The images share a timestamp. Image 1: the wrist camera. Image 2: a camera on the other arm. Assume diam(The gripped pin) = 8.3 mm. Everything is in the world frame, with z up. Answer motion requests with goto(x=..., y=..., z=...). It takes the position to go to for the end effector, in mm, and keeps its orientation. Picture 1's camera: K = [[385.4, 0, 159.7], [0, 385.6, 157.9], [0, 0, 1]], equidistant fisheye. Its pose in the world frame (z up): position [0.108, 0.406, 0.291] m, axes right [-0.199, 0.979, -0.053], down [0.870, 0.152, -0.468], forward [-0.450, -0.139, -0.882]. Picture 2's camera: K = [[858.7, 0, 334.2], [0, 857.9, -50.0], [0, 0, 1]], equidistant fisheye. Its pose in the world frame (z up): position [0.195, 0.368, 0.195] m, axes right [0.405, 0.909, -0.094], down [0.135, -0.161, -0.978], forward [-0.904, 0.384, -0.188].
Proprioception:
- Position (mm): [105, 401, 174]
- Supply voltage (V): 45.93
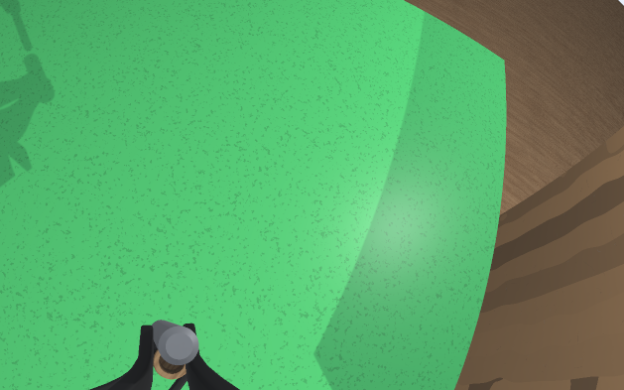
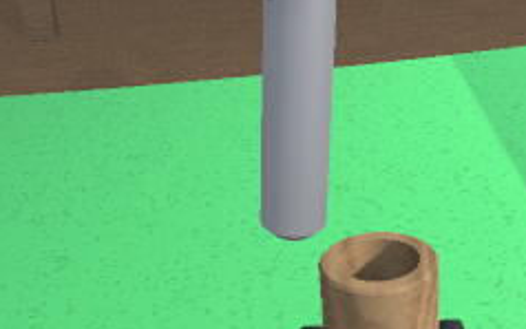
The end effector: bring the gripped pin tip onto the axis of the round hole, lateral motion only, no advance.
goto(x=116, y=407, z=174)
